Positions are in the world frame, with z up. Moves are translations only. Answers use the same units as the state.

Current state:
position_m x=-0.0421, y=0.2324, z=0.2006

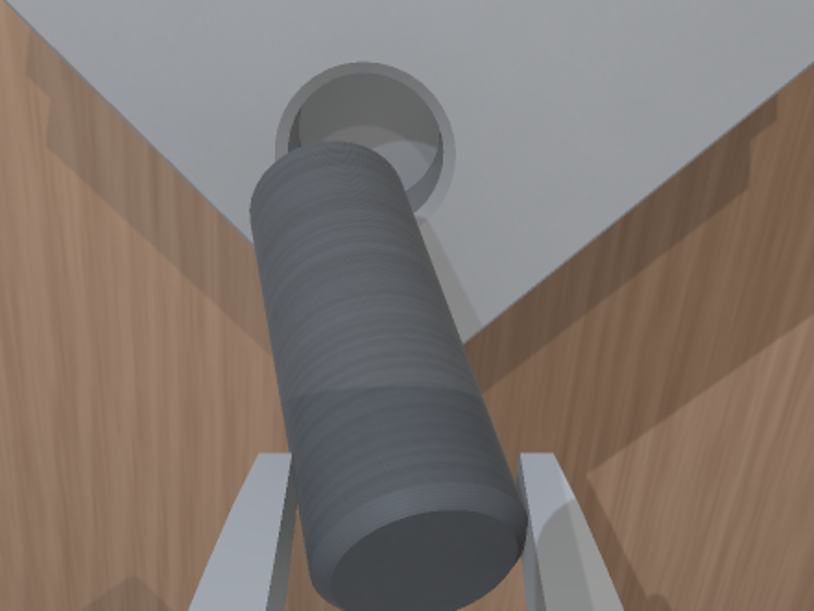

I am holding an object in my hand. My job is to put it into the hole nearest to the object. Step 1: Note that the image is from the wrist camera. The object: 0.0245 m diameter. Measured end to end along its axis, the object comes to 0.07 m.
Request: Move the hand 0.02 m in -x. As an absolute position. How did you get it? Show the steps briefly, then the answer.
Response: Now at x=-0.0421, y=0.2324, z=0.2006
Move by x=-0.0200, y=0.0000, z=0.0000
x: -0.0421 - 0.0200 = -0.0621
y: 0.2324 + 0.0000 = 0.2324
z: 0.2006 + 0.0000 = 0.2006
Answer: x=-0.0621, y=0.2324, z=0.2006
